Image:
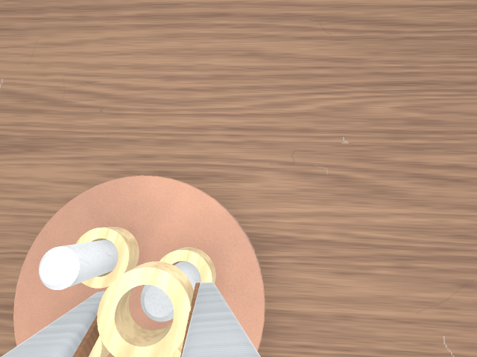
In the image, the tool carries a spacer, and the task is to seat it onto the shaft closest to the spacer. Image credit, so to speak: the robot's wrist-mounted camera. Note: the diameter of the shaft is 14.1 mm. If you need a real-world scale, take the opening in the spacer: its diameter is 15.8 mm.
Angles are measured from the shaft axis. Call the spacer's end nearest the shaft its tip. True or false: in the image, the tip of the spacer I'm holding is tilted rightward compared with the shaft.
False

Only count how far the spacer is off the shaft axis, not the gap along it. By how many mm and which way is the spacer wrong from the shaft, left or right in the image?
1.1 mm left

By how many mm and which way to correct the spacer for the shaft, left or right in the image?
1.1 mm right

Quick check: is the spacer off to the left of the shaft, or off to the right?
It's off to the left.
